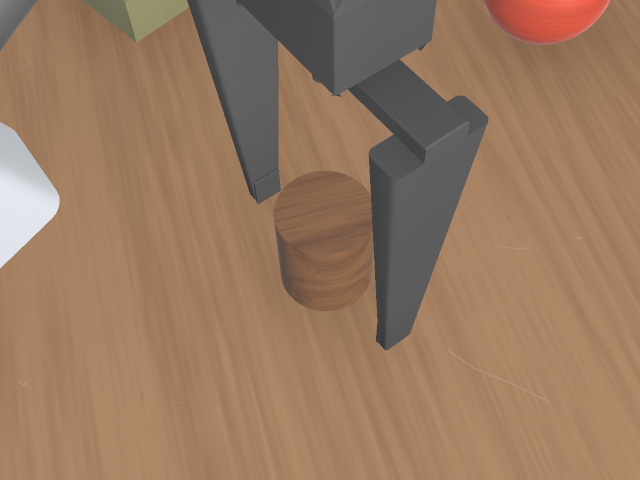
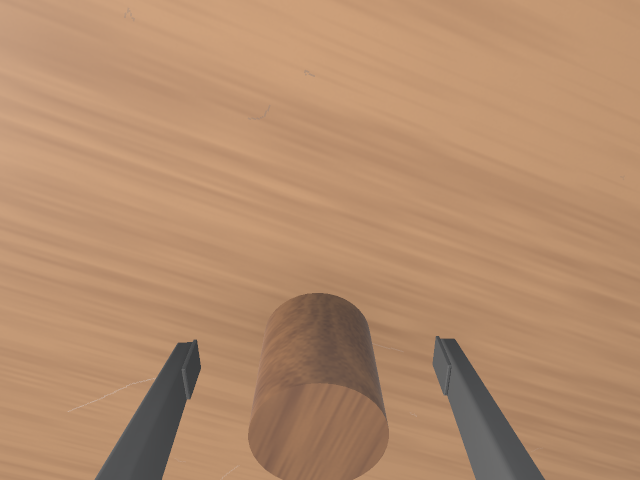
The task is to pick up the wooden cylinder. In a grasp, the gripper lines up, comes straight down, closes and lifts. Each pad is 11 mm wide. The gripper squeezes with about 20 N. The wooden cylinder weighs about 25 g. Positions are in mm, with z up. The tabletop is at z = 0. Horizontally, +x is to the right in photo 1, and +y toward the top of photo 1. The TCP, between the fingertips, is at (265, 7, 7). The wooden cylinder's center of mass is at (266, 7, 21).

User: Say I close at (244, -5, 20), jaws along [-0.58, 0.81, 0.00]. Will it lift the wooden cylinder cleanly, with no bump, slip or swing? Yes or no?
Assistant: No
